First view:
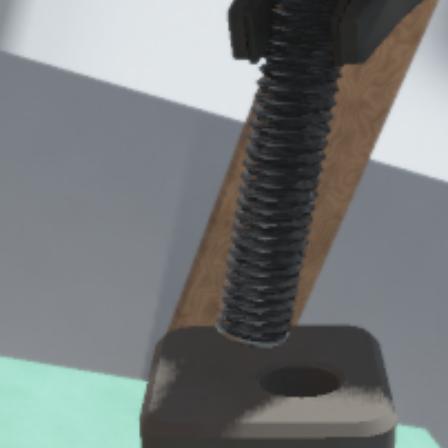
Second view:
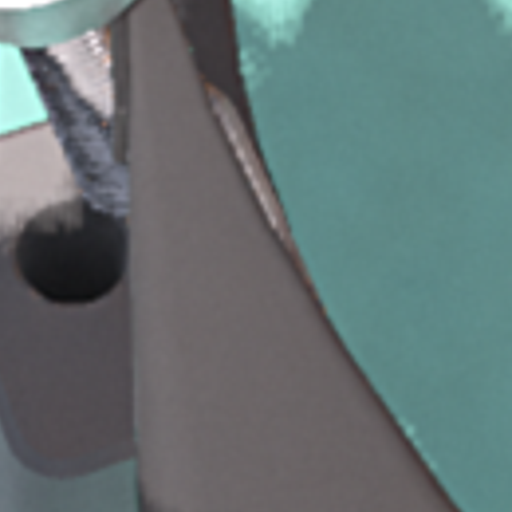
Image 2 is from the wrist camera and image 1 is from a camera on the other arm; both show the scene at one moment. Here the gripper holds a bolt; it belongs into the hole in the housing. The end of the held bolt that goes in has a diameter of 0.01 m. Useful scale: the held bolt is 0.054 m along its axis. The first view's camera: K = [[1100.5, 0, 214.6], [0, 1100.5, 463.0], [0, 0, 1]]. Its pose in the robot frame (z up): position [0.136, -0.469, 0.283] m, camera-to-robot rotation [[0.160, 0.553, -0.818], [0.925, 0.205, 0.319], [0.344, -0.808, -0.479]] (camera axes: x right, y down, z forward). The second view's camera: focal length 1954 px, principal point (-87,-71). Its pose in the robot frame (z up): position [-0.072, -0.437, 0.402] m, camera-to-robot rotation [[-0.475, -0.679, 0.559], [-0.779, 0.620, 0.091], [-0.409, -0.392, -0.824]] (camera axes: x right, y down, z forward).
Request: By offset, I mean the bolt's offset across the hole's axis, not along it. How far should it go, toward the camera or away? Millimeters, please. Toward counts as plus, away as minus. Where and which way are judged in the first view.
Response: -3.1 mm
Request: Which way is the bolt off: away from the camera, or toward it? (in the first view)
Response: toward
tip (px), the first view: (252,332)
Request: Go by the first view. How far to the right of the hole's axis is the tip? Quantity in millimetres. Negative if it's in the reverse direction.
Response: -6.5
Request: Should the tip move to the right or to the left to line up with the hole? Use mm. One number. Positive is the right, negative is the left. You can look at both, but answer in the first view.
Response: +6.5
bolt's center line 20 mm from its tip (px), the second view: (93,82)
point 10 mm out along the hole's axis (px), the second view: (73,209)
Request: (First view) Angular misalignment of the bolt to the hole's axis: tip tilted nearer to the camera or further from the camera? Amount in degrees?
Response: 1.8° further
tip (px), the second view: (125,169)
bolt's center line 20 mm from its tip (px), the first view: (279,185)
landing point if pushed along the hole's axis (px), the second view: (122,202)
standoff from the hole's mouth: 8.0 mm
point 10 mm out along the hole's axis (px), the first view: (301,309)
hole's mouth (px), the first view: (300,378)
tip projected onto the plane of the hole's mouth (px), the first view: (252,387)
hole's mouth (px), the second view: (72,250)
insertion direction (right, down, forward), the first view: [0.02, 0.88, 0.48]
